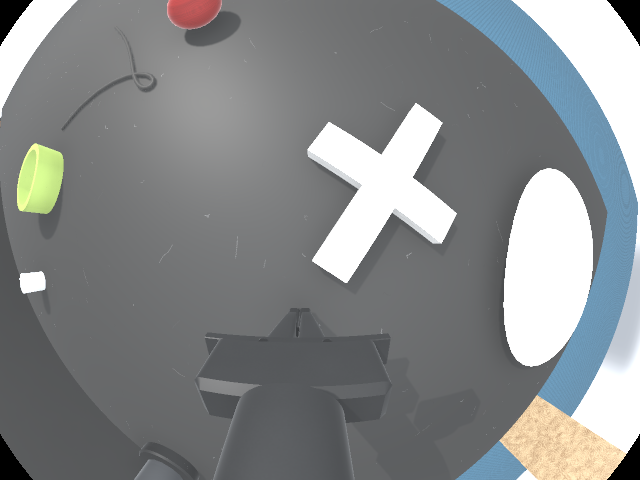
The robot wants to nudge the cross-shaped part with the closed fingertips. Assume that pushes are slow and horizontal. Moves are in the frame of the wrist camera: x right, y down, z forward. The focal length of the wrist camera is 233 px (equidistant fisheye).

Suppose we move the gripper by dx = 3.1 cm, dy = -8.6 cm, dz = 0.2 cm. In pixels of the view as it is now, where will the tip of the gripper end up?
(341, 197)

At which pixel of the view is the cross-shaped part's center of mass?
(385, 183)

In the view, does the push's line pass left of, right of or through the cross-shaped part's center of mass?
Left of it

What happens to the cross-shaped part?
It slides, and turns clockwise by about 15° (seen from above).
